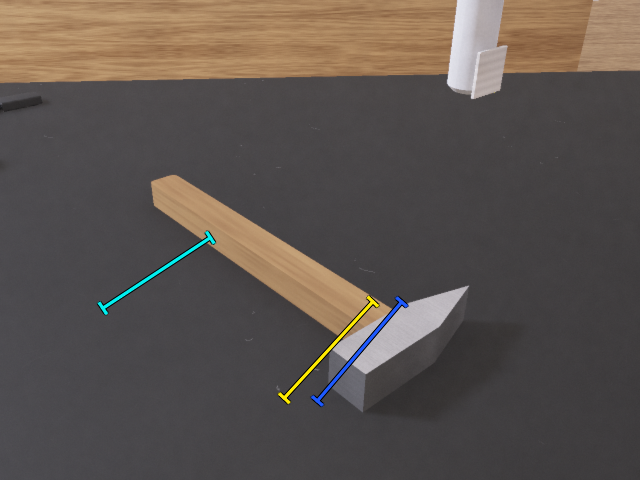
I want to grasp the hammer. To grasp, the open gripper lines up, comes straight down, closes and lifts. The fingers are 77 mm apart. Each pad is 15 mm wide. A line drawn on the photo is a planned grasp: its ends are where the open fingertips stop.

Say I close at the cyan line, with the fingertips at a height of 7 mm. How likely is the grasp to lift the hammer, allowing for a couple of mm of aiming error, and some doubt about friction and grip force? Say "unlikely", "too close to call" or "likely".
unlikely
